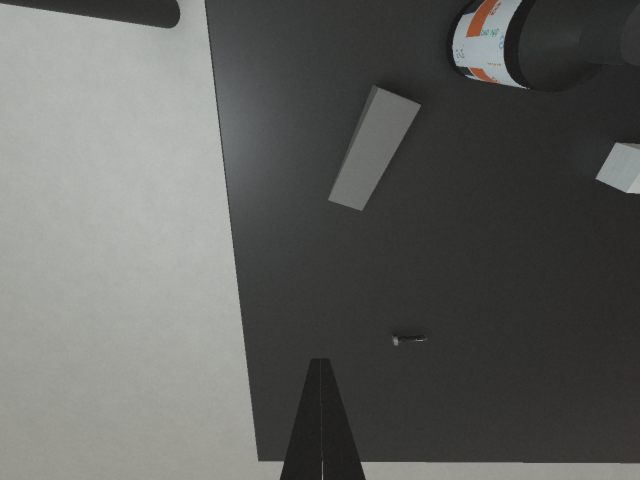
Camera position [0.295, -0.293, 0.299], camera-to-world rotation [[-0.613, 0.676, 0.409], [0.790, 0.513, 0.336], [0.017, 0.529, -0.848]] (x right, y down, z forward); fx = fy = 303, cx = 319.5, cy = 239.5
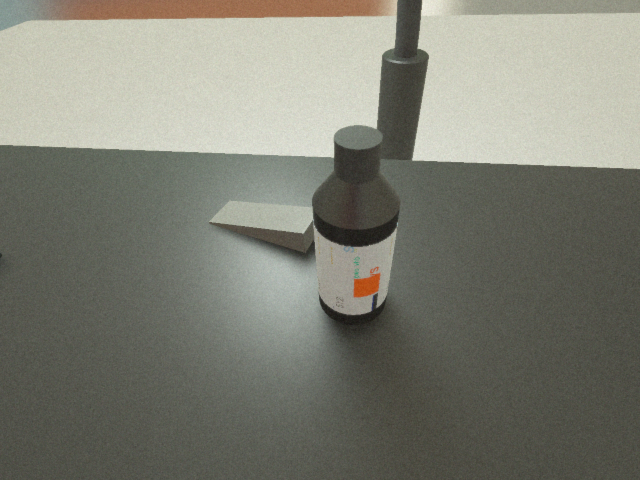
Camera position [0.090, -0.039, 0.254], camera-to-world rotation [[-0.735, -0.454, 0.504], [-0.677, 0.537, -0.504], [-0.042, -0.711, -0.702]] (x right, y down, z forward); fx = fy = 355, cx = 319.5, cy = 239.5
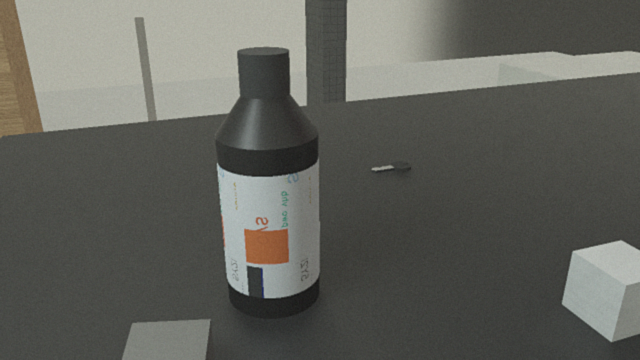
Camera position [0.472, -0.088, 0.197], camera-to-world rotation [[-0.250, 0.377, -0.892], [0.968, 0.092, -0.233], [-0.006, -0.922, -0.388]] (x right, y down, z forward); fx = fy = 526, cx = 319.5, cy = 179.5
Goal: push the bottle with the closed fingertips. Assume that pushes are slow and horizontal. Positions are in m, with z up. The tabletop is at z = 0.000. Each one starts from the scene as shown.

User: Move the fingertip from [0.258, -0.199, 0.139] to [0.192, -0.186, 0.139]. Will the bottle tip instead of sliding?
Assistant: Yes.

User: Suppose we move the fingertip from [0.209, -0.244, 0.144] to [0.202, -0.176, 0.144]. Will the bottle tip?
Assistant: Yes
